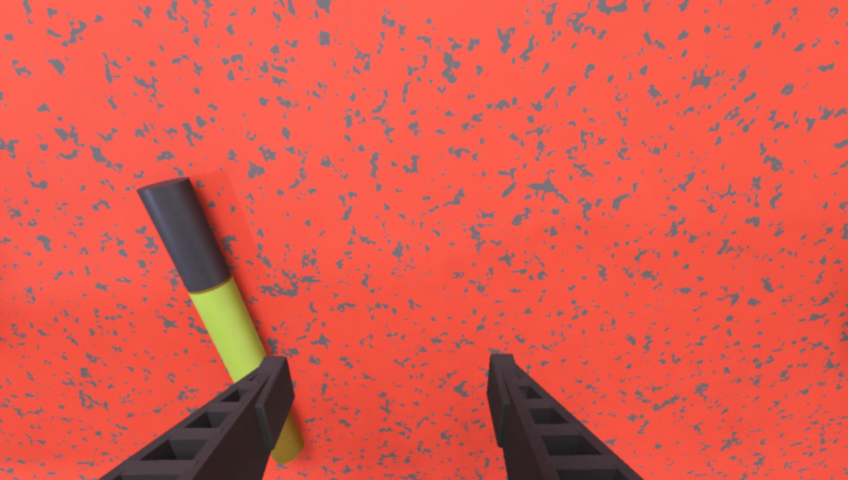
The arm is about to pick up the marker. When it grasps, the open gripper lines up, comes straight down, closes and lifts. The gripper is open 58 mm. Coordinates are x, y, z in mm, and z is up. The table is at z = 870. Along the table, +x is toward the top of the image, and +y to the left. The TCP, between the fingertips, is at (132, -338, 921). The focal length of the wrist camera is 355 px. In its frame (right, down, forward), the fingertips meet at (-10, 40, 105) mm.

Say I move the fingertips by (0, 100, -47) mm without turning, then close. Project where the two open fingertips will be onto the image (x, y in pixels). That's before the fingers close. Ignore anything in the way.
(89, 292) and (229, 291)

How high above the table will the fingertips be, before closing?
4 mm

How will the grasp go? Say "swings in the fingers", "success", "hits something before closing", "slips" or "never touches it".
hits something before closing
